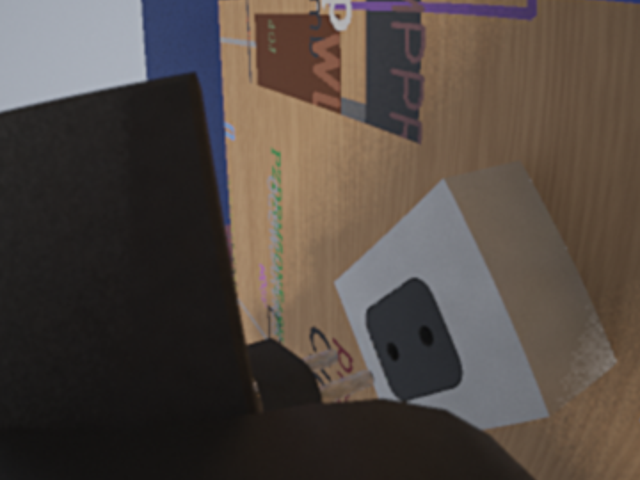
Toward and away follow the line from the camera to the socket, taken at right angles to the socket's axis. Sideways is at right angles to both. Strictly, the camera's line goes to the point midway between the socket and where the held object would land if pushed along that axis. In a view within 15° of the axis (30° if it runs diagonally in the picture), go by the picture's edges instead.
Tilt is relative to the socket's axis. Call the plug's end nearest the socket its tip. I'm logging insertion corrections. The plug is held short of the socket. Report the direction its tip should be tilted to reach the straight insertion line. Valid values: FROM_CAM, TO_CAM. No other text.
FROM_CAM

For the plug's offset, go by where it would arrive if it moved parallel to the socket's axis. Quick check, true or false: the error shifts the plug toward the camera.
True

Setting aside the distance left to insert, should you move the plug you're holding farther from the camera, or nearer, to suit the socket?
Farther

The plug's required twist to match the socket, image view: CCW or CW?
CCW

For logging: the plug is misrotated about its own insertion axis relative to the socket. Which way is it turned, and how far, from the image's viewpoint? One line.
clockwise 28 degrees

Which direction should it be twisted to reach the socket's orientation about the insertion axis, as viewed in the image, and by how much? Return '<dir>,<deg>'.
counterclockwise,28
